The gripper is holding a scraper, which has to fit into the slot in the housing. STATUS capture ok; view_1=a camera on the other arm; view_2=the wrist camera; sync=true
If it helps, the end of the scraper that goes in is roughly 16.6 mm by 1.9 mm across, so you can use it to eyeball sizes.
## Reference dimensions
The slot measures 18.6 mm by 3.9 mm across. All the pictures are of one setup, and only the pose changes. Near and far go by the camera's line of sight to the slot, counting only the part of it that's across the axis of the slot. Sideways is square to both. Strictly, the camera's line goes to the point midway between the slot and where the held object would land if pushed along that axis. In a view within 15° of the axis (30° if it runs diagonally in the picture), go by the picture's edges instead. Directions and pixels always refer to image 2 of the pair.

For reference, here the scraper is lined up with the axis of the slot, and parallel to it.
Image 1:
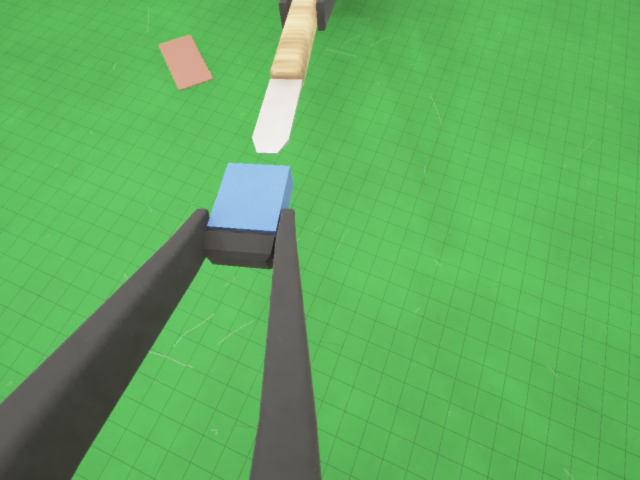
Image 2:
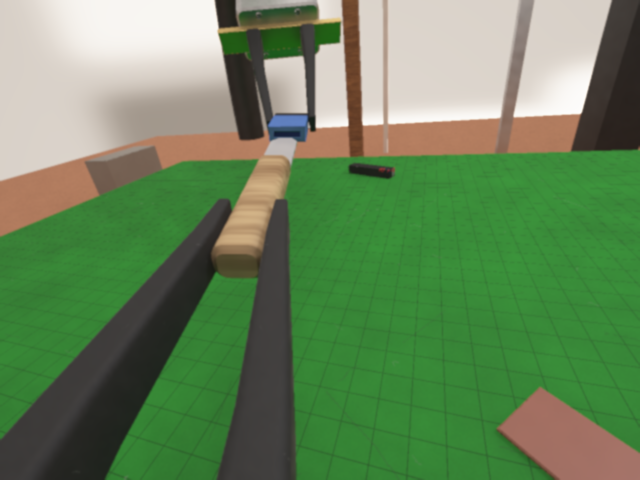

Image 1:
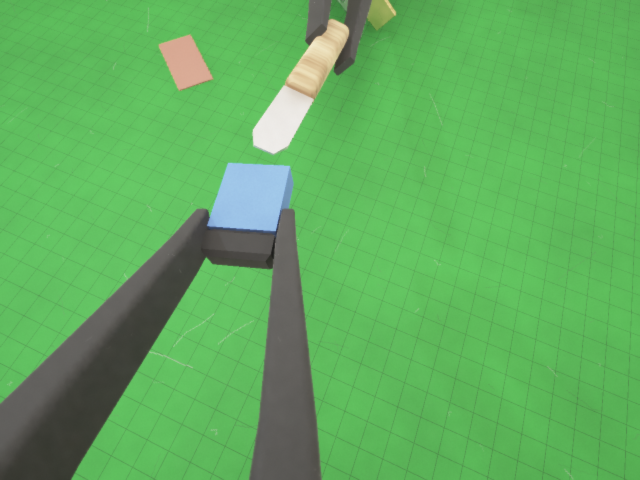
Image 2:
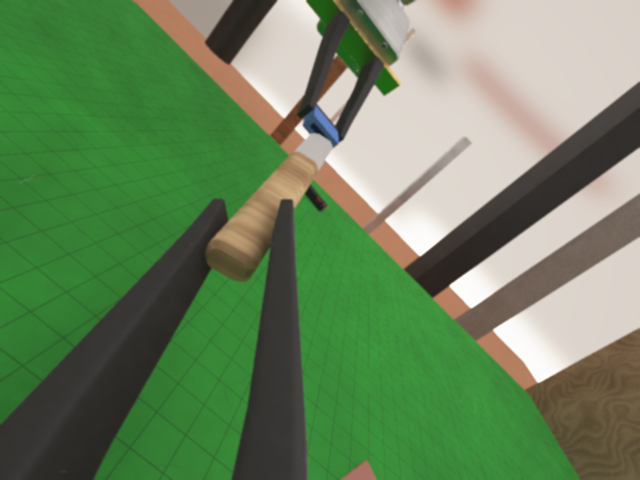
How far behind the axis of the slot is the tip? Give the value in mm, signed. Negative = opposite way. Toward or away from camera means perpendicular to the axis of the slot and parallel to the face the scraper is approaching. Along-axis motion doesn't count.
-1

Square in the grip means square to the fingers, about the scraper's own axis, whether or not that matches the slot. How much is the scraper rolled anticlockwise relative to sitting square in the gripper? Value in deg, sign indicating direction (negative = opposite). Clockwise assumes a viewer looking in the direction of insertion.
-28.9

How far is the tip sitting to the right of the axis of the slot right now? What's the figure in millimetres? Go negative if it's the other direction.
2

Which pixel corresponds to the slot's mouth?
(320, 135)

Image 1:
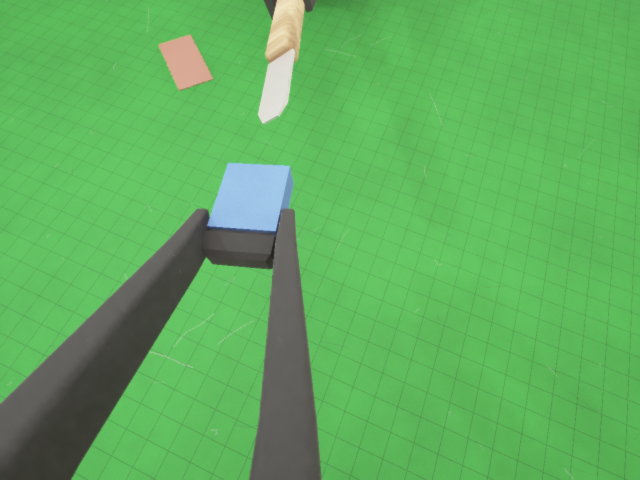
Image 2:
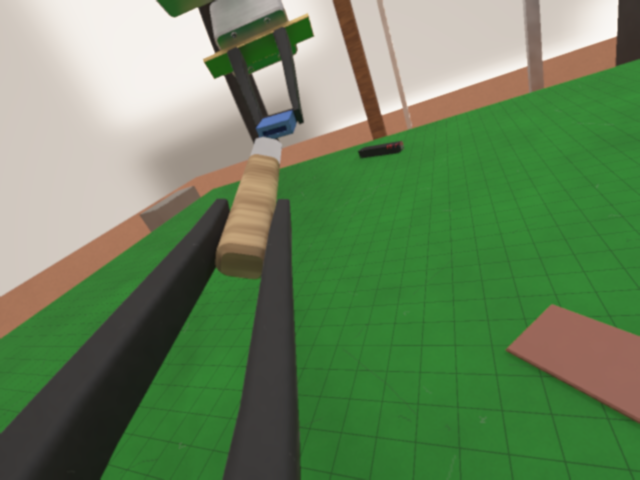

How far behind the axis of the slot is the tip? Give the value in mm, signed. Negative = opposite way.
-3

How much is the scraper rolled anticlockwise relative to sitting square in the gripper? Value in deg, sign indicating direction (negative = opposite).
-13.2

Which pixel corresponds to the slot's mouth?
(274, 131)

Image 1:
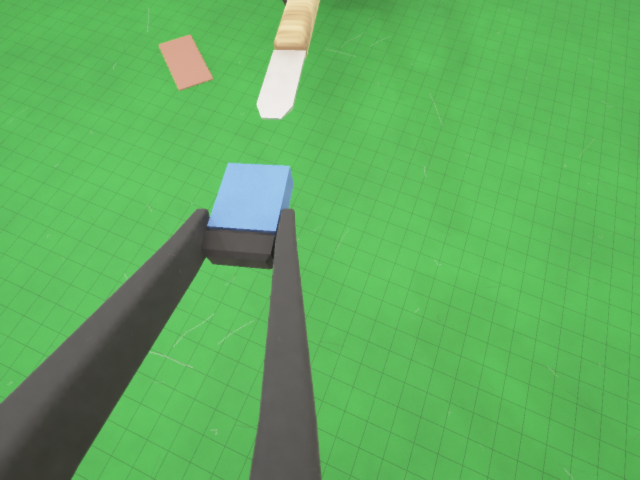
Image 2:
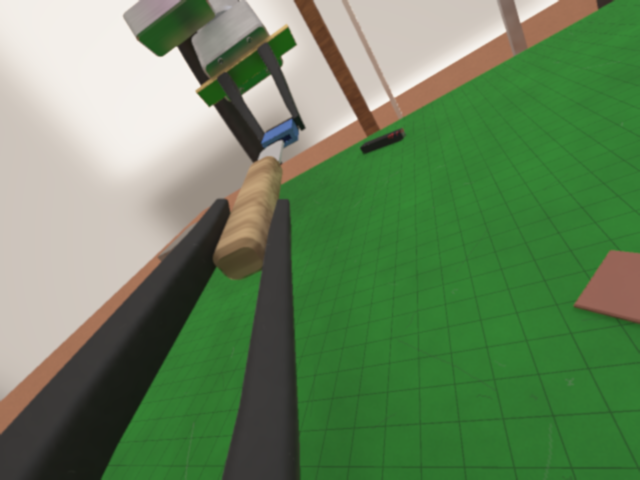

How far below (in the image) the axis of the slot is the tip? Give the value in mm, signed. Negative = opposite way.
-5

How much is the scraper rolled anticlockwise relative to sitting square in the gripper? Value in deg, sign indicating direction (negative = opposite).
27.4

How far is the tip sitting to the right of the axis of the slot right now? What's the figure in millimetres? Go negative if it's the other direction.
-3

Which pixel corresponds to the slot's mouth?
(279, 141)
